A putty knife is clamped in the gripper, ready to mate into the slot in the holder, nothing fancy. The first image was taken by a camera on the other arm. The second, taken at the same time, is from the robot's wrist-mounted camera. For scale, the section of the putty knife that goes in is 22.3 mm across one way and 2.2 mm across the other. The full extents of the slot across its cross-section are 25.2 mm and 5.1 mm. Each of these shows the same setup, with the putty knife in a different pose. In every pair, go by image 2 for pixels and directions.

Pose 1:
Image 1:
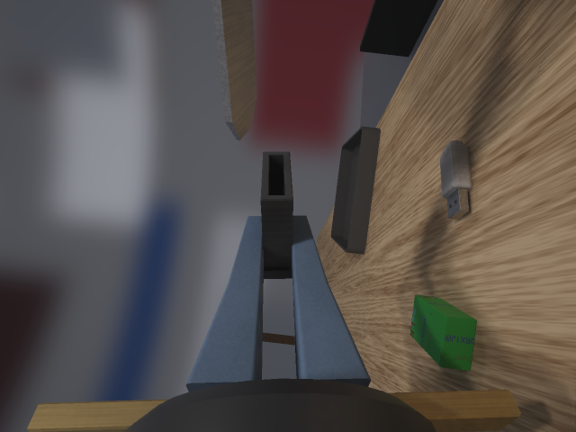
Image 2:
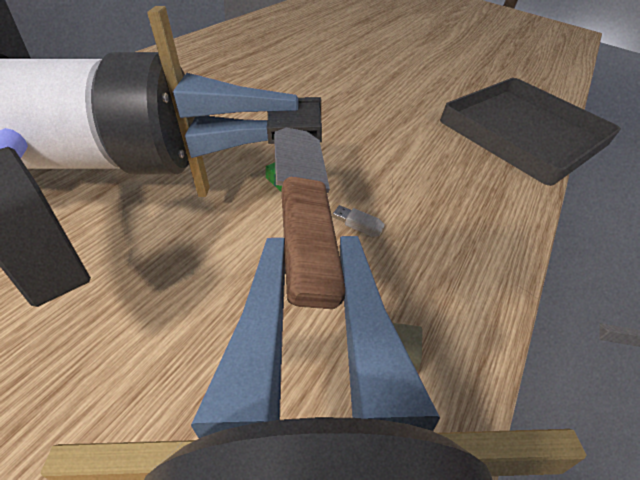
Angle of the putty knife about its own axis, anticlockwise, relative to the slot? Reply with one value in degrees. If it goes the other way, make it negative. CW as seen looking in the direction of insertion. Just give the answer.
-15
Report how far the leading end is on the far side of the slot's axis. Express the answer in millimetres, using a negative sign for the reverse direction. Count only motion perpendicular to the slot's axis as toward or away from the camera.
-10.2
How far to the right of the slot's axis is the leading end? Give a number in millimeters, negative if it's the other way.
0.8
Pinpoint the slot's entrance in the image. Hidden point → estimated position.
[294, 135]

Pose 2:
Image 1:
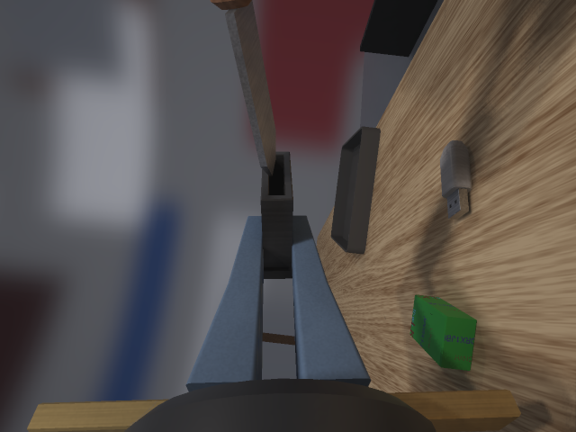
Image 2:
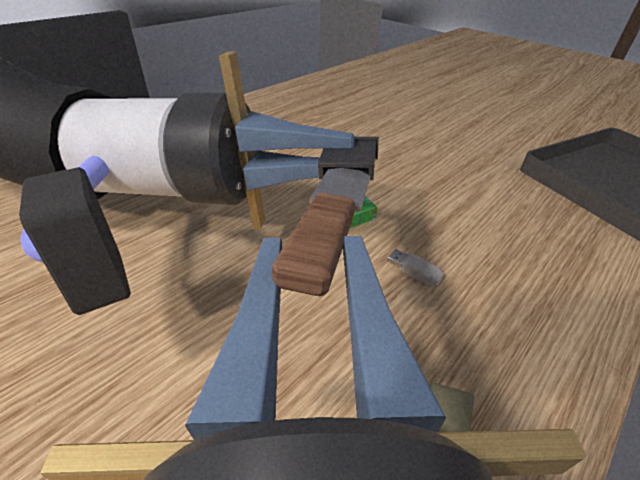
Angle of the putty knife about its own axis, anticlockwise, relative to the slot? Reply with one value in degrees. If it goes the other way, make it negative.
-7
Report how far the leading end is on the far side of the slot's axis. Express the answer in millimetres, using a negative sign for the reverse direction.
-1.9
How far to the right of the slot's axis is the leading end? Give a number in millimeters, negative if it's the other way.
2.6
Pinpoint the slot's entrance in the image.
[345, 172]

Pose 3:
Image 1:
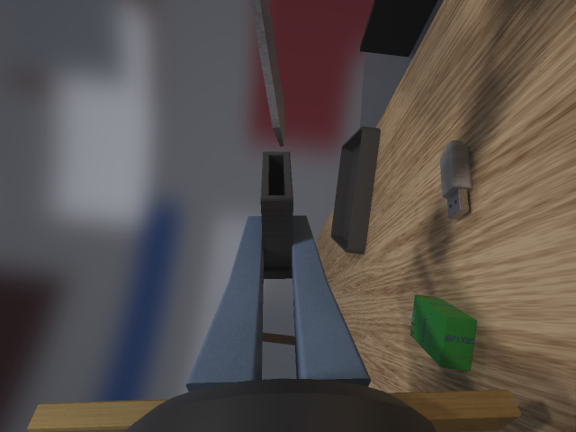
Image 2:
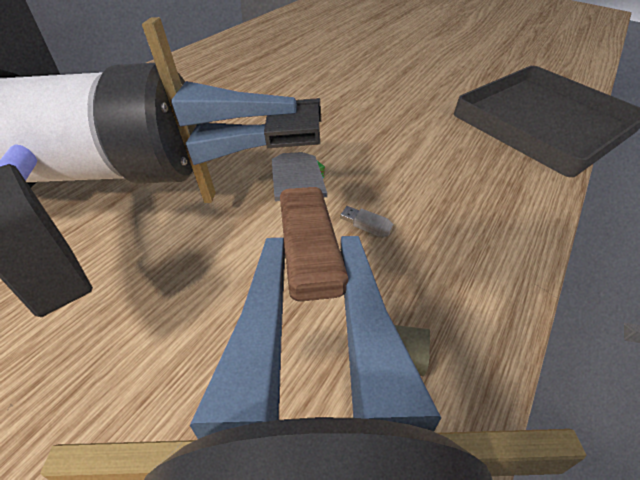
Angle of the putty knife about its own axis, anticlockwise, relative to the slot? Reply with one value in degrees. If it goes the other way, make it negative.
-4
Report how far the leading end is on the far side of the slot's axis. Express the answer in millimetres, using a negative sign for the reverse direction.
2.0
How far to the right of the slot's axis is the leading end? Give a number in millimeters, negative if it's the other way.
0.4
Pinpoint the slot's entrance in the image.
[292, 138]

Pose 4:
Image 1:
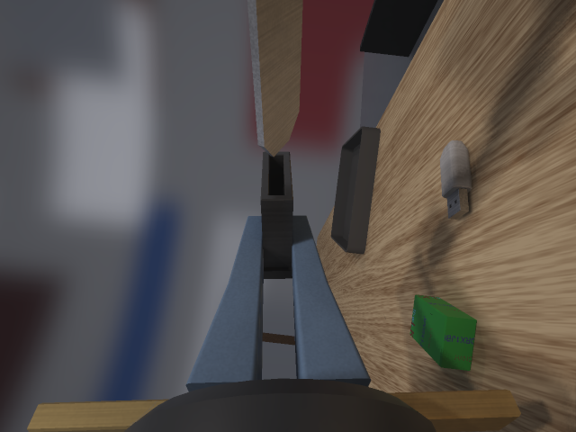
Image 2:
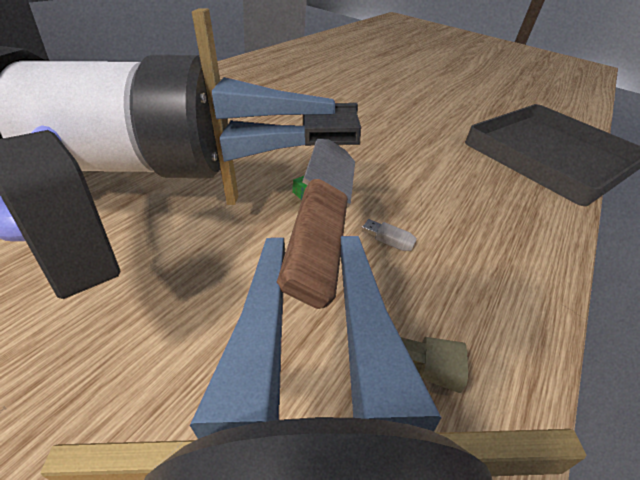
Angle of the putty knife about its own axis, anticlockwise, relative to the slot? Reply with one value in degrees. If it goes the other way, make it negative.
-30
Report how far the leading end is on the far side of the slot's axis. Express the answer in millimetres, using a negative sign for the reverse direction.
1.5
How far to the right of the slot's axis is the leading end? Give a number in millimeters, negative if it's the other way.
1.5
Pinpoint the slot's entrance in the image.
[332, 136]
